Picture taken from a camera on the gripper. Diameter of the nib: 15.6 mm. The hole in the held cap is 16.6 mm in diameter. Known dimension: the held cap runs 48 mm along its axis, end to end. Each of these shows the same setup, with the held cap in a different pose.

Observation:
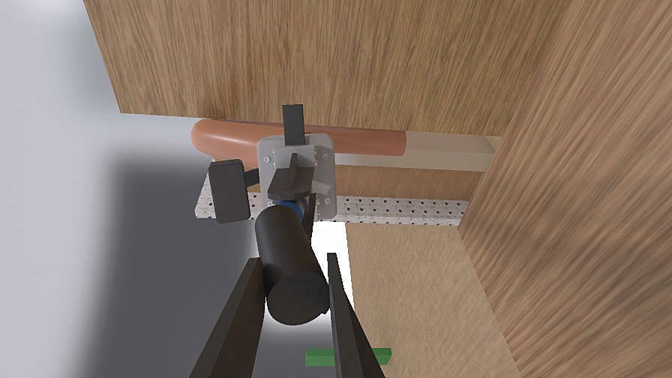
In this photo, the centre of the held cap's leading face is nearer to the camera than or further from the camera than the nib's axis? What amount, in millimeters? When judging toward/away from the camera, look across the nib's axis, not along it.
nearer, 2 mm

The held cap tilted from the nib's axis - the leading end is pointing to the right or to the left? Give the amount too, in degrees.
left, 15 deg

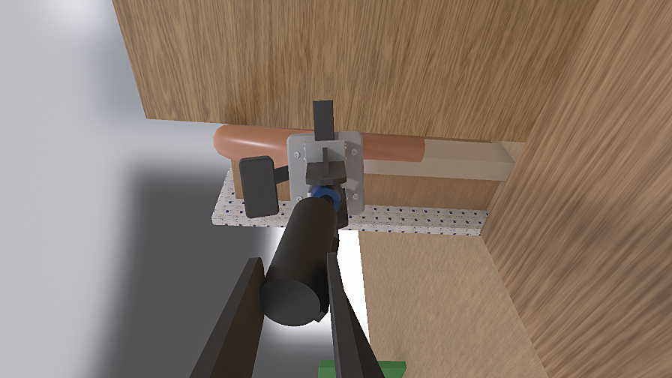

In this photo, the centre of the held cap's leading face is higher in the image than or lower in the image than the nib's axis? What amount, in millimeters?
lower, 1 mm

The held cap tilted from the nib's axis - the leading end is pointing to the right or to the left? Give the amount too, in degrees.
right, 8 deg

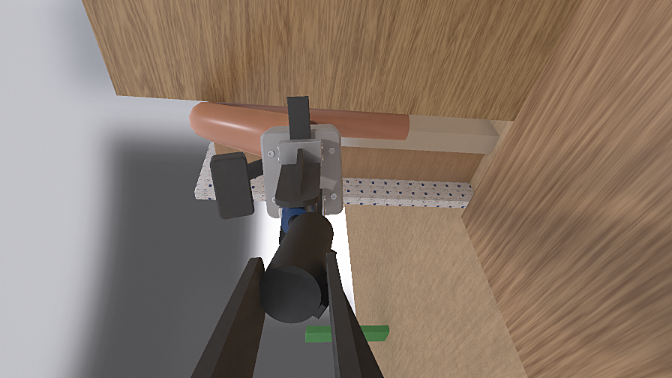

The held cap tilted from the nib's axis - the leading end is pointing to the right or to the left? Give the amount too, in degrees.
right, 8 deg

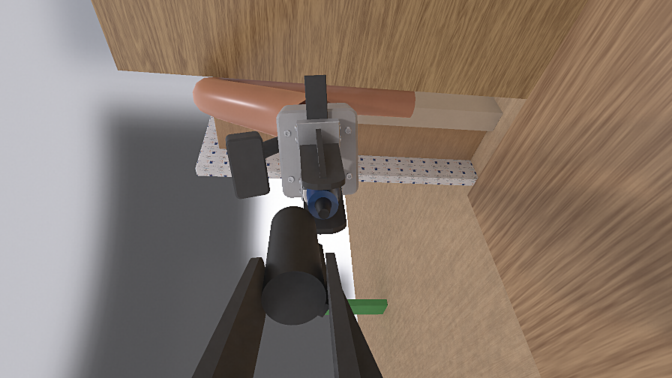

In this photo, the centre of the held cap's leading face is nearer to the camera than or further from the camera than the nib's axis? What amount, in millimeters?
further, 4 mm

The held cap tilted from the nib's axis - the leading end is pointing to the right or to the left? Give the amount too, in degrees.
left, 3 deg

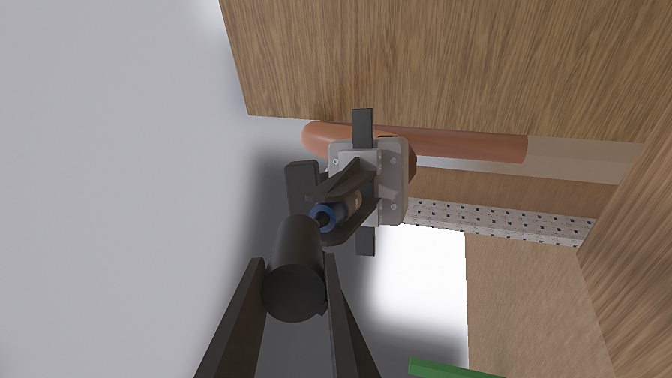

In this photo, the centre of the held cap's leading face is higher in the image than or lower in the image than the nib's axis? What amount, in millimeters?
0 mm

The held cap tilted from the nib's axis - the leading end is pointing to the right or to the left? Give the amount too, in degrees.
left, 20 deg

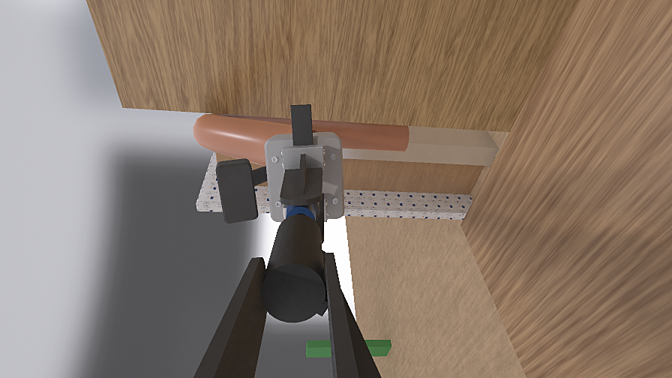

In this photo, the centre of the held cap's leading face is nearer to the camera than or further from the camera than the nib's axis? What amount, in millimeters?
0 mm

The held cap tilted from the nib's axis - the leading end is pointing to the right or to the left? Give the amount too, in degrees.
0 deg

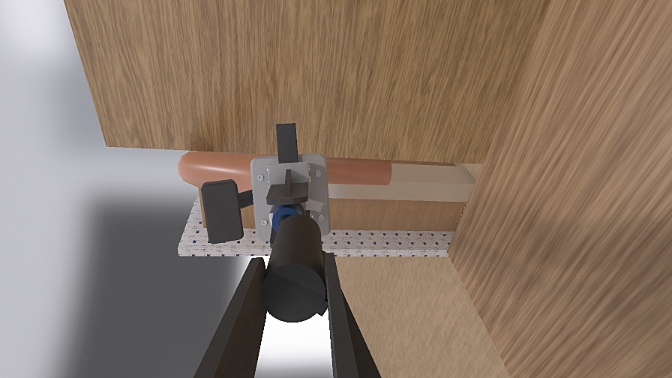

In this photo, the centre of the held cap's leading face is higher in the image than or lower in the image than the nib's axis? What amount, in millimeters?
lower, 2 mm

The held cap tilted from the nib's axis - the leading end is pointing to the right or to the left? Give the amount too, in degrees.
right, 3 deg

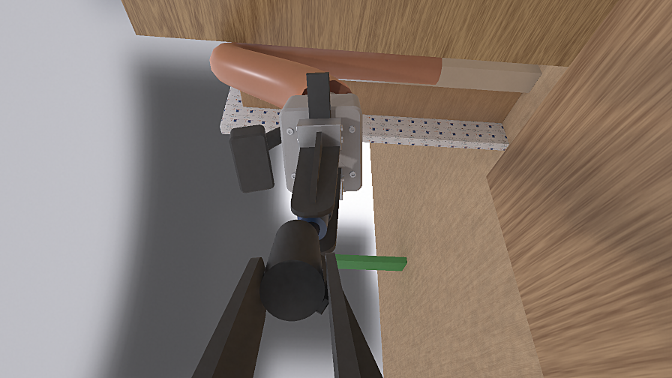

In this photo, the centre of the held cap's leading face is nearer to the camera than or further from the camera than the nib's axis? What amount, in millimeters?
nearer, 2 mm

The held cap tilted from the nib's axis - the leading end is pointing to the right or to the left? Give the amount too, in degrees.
left, 2 deg
